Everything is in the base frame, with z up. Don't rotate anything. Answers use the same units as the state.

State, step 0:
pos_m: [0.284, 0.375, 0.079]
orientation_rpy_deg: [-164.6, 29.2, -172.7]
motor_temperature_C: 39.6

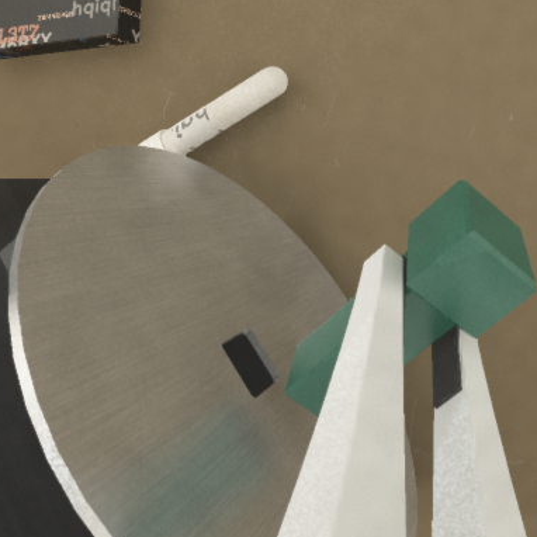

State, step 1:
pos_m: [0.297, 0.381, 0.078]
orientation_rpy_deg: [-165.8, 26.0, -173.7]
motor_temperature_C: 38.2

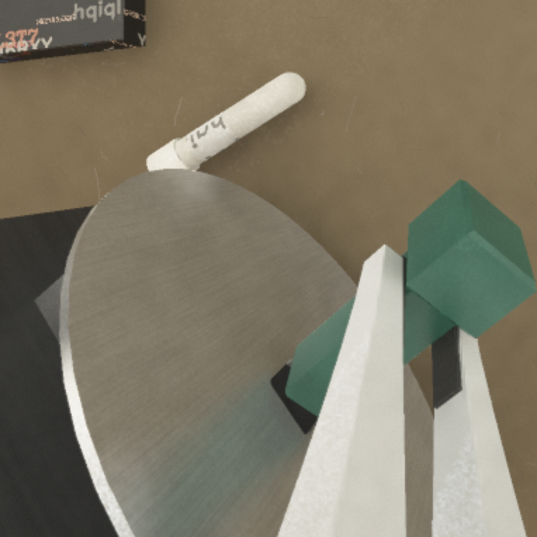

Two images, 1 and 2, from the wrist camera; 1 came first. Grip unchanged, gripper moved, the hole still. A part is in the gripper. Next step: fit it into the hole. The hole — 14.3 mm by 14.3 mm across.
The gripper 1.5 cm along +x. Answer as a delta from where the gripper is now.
[0.015, 0.000, 0.000]
